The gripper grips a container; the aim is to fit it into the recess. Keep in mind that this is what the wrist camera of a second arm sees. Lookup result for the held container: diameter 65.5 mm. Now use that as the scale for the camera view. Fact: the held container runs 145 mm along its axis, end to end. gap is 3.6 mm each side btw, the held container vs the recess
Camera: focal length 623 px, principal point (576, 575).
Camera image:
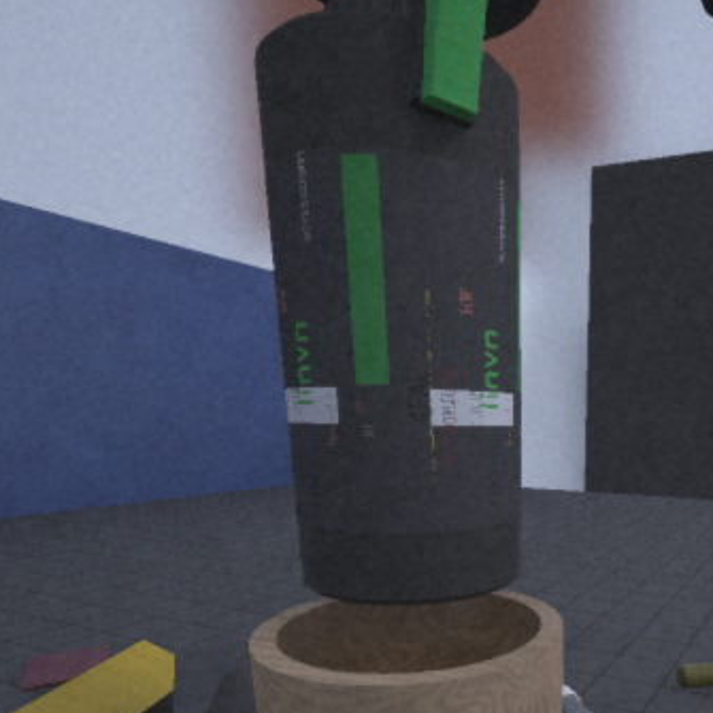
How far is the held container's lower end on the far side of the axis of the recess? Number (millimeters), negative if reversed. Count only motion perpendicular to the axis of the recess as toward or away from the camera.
19.9
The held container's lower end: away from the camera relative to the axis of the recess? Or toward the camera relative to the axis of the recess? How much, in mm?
away, 19.9 mm
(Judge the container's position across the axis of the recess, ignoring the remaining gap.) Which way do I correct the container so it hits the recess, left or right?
left
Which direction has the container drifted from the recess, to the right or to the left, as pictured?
It has drifted to the right.
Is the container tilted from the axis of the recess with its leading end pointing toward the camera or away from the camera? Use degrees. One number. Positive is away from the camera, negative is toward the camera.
0
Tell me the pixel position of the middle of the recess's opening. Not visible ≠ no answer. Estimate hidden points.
(415, 623)
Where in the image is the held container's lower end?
(416, 577)
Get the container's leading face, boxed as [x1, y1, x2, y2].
[311, 556, 515, 605]
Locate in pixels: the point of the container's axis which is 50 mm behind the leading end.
(409, 412)
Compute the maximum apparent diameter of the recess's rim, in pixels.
266 px
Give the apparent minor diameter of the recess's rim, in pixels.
83 px
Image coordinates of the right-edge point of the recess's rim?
(539, 615)
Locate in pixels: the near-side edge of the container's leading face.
(418, 605)
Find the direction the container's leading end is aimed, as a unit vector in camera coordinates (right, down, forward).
[-0.02, 0.97, 0.24]
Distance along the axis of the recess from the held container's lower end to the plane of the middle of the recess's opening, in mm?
8.6 mm
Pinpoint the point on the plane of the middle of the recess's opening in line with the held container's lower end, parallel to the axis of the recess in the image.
(418, 603)
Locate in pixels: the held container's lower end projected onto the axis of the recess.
(413, 594)
